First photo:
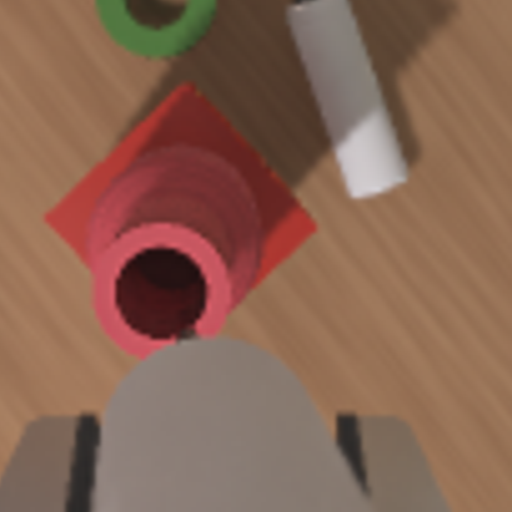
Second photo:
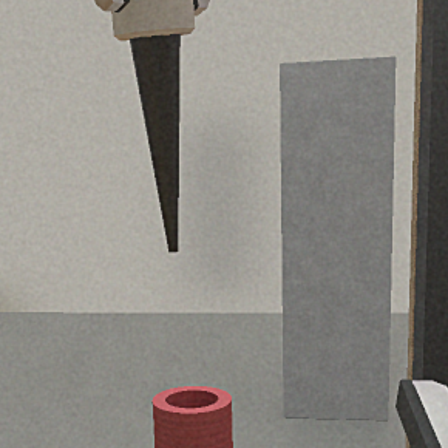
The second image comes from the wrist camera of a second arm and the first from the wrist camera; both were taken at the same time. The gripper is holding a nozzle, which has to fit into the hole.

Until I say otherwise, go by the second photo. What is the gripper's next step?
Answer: Swing the nozzle's tail end 2° right and 2° to the far side, pivoting on its tip. Move the nozzle 3 mm right and 3 mm to the far side. Then push it straight in.
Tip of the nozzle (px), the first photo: [187, 337]
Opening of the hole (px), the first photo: [161, 293]
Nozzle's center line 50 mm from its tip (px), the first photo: [210, 447]
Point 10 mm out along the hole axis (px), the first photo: [158, 304]
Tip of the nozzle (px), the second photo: [173, 251]
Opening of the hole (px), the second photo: [191, 398]
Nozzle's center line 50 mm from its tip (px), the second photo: [154, 31]
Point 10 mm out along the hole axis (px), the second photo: [190, 361]
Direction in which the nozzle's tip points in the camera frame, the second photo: [0.09, 0.96, 0.27]
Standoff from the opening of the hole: 38 mm
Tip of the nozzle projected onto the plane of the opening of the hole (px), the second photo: [179, 404]
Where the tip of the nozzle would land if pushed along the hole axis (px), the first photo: [193, 289]
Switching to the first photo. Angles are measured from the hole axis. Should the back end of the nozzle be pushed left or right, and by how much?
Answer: Left, 3°
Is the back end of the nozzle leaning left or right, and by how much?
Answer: Right, 3°
